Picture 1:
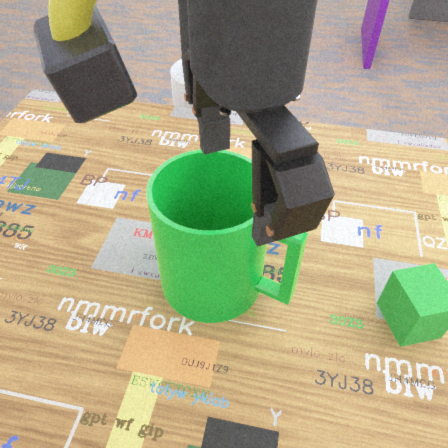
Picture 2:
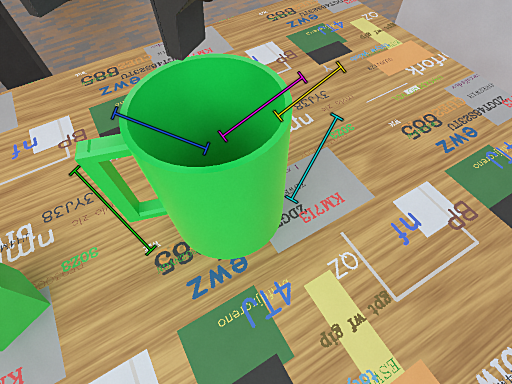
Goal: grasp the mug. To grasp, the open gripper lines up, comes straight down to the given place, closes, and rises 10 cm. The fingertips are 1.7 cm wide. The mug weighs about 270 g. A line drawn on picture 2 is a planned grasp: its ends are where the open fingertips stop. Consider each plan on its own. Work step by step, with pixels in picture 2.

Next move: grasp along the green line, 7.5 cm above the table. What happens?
Open fingertips: (74, 170) and (151, 250)
Way in: clear.
The fingers overlap it by 1.8 cm from their tips.
They only catch its edge, so the first finger pushes it aside.
Answer: A finger catches its edge, and pushes it aside.

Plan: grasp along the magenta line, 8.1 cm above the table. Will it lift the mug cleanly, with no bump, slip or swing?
Open fingertips: (222, 136) and (302, 77)
Way in: clear.
The fingers overlap it by 2.3 cm from their tips.
Width at the pads: 0.4 cm
Once gripped, the pads press on it head-on.
Weight: about 270 g
Center of mass: (212, 176), 4.6 cm horizontally from the middle of where it's gripped
The pads can hold that.
Answer: Yes

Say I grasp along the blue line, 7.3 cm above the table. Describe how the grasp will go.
Open fingertips: (114, 113) and (206, 148)
Way in: clear.
The fingers overlap it by 3.2 cm from their tips.
Width at the pads: 0.4 cm
Once gripped, the pads press on it head-on.
Weight: about 270 g
Center of mass: (212, 176), 3.6 cm horizontally from the middle of where it's gripped
The pads can hold that.
Answer: It's held firmly, and lifts cleanly.
